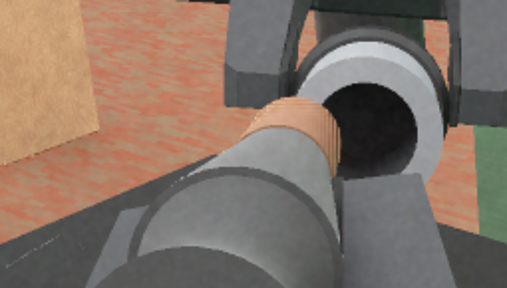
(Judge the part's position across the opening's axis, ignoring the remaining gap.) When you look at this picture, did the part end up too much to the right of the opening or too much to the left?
left
